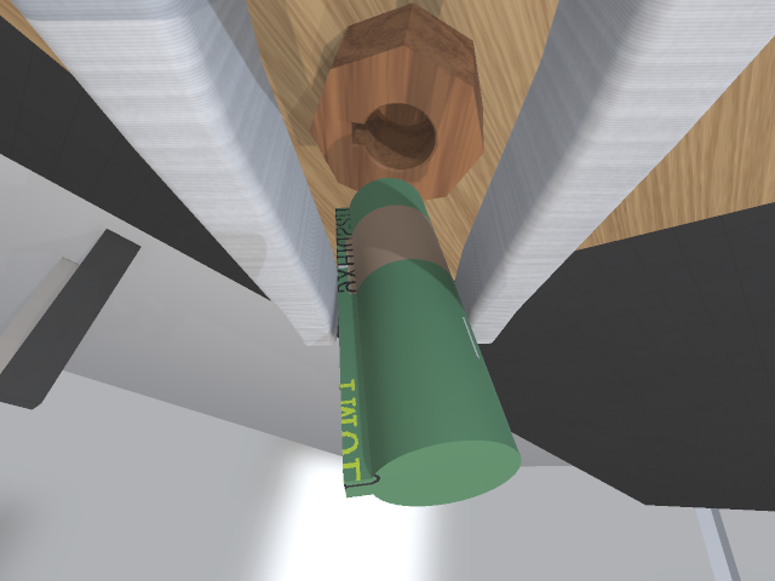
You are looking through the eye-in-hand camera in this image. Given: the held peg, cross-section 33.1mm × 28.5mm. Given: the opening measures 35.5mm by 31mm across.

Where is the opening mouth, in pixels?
(398, 140)
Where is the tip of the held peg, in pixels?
(386, 213)
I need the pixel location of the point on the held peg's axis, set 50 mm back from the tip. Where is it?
(407, 306)
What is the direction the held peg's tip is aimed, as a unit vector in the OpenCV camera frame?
[-0.12, -0.66, 0.74]
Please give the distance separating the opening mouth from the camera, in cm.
17.1 cm
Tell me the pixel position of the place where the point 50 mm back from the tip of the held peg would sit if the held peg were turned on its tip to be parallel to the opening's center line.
(365, 331)
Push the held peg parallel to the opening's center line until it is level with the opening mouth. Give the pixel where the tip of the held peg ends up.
(398, 150)
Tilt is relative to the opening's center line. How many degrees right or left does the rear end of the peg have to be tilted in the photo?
12° left.
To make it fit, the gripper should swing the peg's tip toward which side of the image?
Right
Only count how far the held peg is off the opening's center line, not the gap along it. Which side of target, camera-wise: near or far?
Far.
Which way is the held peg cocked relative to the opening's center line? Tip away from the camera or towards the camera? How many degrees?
away, 16 degrees
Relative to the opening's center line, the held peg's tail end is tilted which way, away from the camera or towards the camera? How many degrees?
towards, 16 degrees
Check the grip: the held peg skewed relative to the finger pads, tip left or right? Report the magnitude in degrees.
left, 6 degrees
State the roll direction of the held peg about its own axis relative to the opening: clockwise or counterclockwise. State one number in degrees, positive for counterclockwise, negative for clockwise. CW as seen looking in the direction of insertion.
4
